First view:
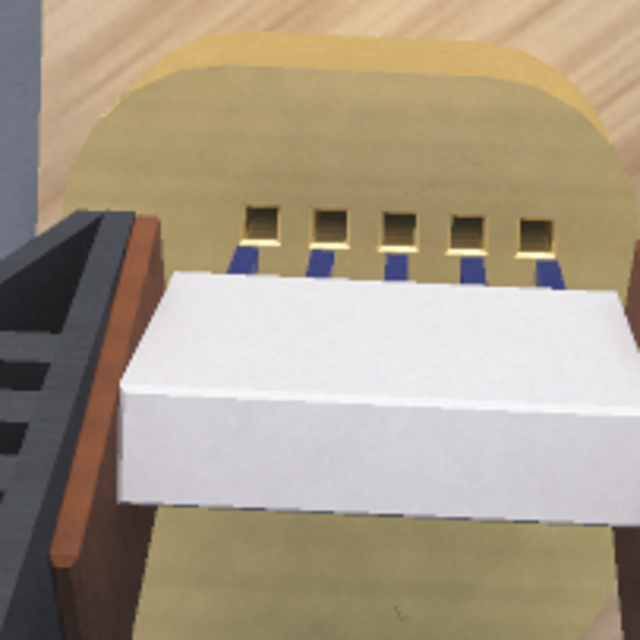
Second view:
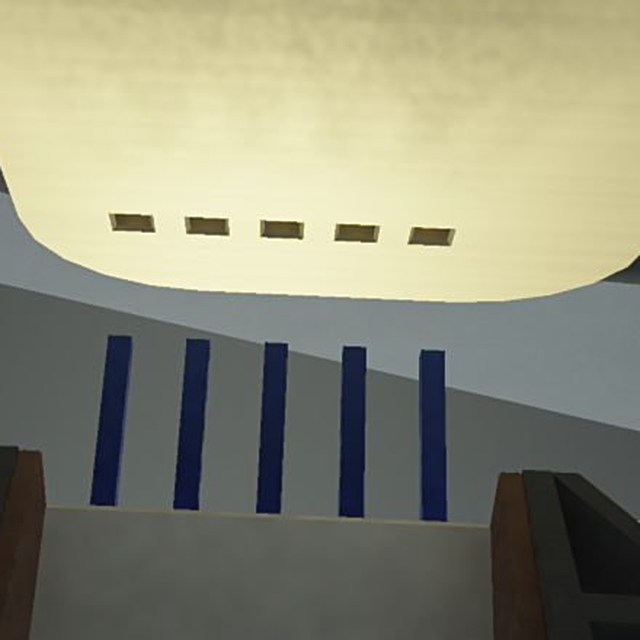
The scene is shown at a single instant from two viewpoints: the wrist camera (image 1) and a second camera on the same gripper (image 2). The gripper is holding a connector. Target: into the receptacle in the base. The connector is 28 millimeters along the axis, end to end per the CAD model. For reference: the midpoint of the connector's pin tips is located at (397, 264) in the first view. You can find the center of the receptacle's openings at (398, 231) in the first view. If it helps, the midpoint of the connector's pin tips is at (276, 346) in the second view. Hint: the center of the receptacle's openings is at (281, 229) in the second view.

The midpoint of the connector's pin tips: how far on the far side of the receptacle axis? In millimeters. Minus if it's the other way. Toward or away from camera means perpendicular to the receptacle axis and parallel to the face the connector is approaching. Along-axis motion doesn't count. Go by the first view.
0
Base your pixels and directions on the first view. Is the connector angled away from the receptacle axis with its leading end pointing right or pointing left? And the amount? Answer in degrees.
0.0°
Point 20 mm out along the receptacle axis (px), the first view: (393, 339)
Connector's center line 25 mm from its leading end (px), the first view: (388, 434)
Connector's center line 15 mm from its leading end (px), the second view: (264, 585)
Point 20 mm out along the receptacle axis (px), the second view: (267, 530)
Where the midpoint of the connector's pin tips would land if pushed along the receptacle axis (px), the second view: (281, 232)
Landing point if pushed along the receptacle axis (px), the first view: (399, 226)
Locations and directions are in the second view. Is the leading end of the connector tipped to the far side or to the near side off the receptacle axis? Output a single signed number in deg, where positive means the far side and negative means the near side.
0.0
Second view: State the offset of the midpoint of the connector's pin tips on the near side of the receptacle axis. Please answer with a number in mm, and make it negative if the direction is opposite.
0
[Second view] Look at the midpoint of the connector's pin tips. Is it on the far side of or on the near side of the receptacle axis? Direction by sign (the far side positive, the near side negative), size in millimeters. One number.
0
